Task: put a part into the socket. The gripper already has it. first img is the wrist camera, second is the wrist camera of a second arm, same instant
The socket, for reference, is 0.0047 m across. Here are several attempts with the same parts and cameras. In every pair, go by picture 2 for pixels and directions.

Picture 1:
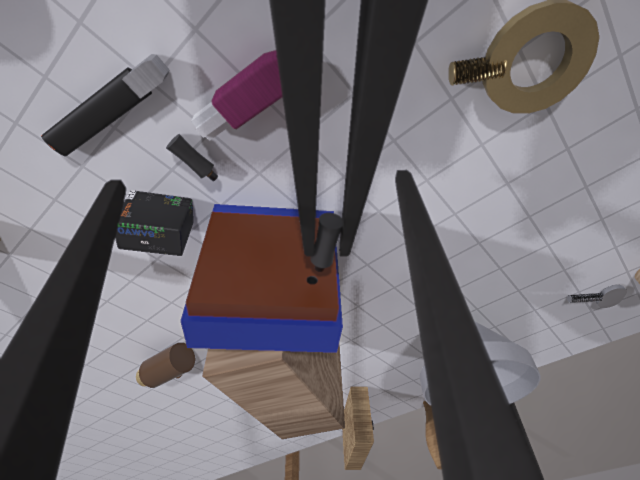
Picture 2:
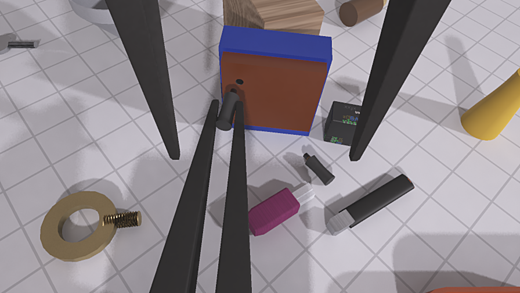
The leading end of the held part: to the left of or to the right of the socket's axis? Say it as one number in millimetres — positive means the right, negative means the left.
-2.5
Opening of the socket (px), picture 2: (239,81)
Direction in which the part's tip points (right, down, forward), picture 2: [0.17, -0.82, 0.55]

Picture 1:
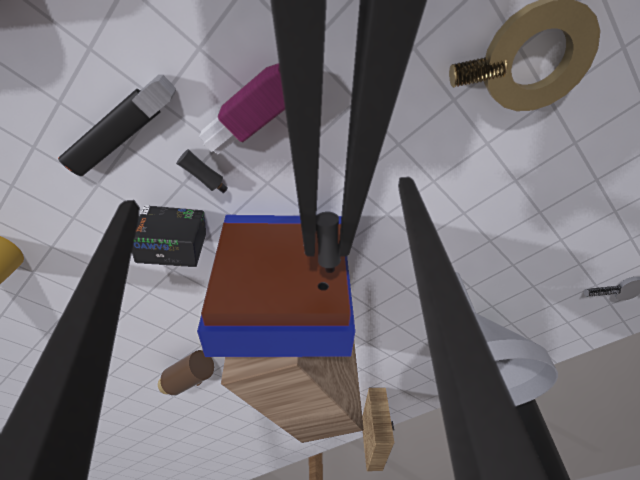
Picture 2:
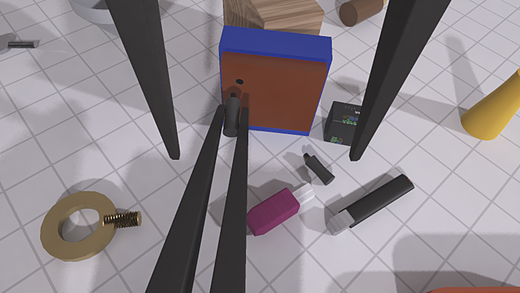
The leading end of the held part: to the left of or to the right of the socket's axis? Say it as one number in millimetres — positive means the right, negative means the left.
-2.5
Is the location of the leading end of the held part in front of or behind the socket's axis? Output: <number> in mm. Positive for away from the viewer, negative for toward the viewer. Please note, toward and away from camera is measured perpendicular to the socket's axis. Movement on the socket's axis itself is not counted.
-0.3
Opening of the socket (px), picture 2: (239,81)
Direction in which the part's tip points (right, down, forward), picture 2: [0.00, -0.87, 0.50]

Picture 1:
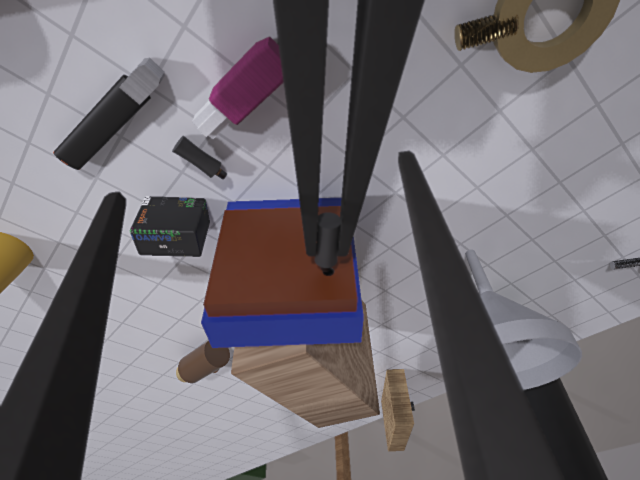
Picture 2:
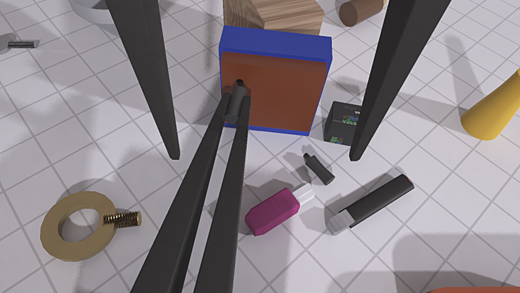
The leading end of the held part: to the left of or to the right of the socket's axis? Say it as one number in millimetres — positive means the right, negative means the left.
+1.3
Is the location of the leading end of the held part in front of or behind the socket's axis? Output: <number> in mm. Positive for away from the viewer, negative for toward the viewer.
+0.2
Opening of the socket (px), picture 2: (239,81)
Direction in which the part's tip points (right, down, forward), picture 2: [0.16, -0.84, 0.52]

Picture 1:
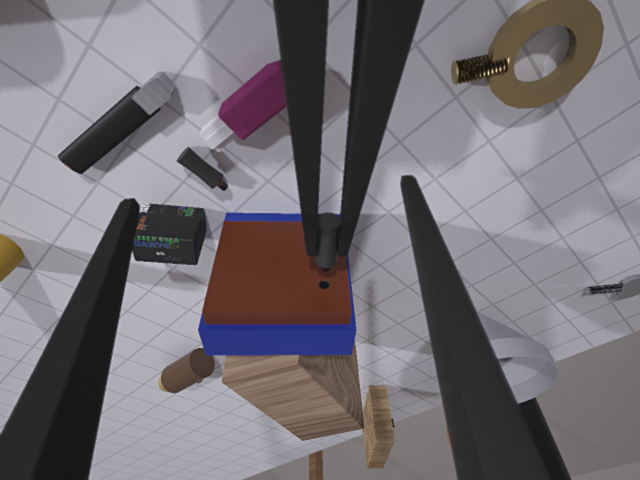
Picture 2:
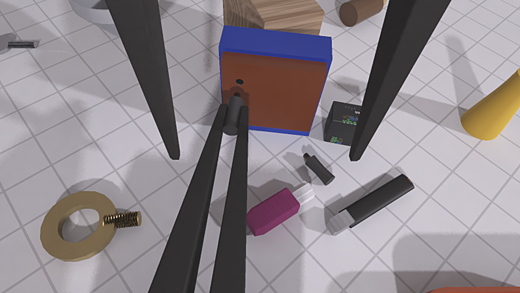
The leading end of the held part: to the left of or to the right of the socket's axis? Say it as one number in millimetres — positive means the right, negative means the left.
0.0
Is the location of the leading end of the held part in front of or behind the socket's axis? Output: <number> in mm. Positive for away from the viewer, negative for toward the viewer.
0.0
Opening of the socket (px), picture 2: (239,81)
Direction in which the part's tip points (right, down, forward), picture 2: [0.10, -0.83, 0.55]
